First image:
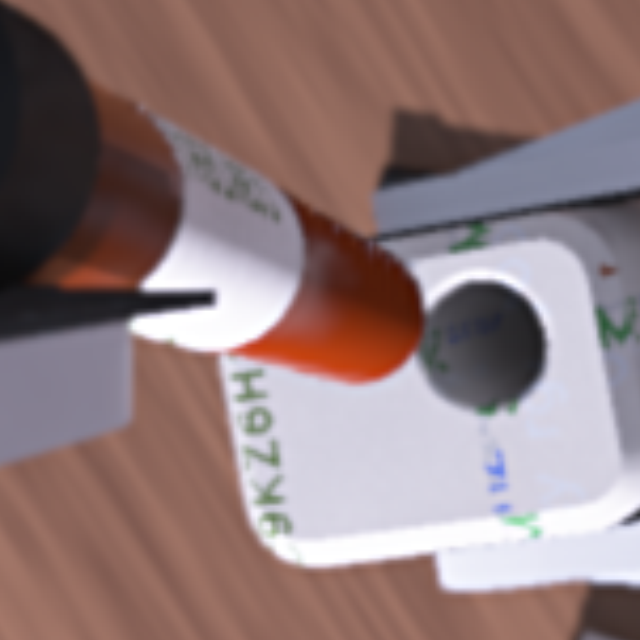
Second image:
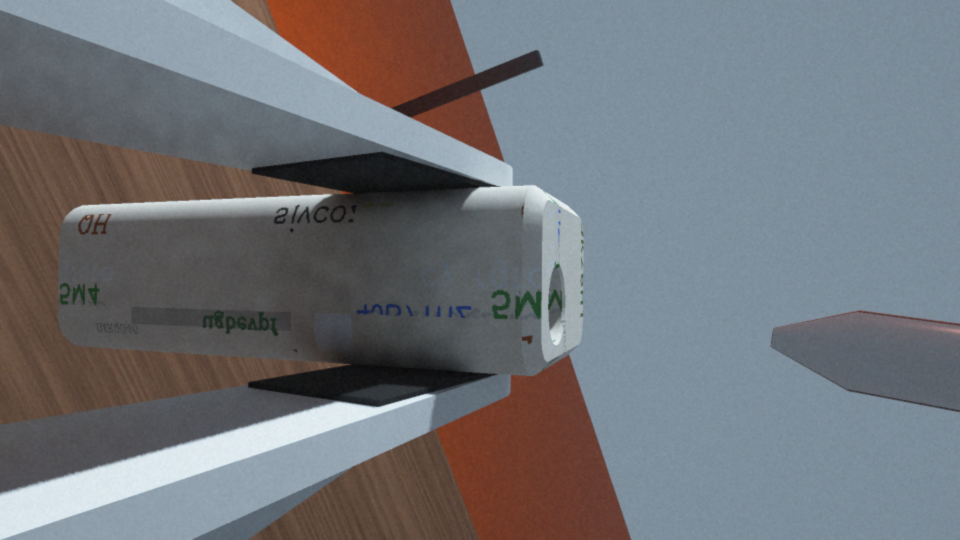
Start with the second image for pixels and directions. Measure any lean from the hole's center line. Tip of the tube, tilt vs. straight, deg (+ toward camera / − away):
-8.3°
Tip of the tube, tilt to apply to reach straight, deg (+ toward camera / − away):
8.3°
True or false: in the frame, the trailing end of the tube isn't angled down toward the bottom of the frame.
False
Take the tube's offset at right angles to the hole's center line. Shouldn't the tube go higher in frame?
Yes
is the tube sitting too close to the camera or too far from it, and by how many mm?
too close to the camera, 1 mm
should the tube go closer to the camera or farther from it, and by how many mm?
farther from the camera, 1 mm
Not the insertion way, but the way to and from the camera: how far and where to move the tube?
1 mm farther from the camera
